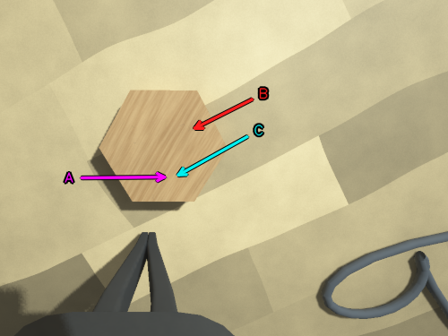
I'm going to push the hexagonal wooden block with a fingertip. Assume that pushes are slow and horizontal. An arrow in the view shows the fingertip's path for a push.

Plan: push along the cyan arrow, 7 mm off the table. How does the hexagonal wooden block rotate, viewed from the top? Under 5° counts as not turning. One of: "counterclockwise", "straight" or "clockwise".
clockwise

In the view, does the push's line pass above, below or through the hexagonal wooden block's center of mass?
Below it

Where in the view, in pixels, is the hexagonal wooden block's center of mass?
(163, 146)

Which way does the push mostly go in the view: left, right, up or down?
left
